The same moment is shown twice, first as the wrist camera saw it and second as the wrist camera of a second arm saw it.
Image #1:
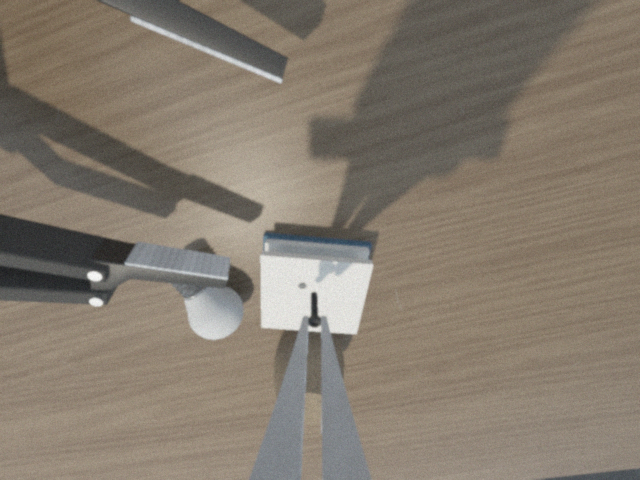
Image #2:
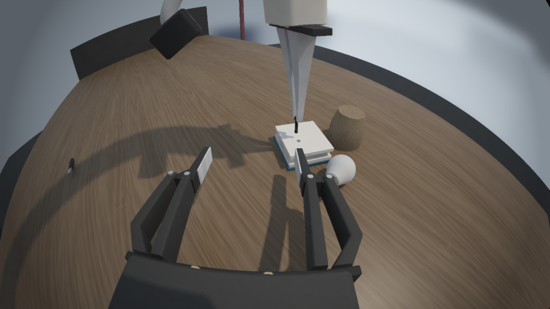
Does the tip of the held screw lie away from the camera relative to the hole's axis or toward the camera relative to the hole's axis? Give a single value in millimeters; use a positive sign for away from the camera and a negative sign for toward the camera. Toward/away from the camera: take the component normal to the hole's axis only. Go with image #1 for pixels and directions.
-1.1
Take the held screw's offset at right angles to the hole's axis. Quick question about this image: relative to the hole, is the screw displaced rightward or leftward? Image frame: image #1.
It's displaced rightward.
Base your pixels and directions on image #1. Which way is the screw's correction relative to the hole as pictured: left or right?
Left
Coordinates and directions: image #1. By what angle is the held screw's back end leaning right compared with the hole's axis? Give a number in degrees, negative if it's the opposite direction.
2
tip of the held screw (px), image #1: (314, 294)
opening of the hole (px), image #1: (302, 285)
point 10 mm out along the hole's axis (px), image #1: (301, 297)
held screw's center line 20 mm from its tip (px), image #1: (314, 321)
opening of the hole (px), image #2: (298, 140)
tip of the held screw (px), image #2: (296, 132)
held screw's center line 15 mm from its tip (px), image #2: (296, 121)
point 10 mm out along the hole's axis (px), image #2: (299, 134)
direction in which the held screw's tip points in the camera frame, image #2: [0.03, 0.75, 0.67]
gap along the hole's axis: 7.7 mm
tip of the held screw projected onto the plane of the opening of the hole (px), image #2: (295, 137)
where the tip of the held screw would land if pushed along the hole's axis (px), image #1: (314, 284)
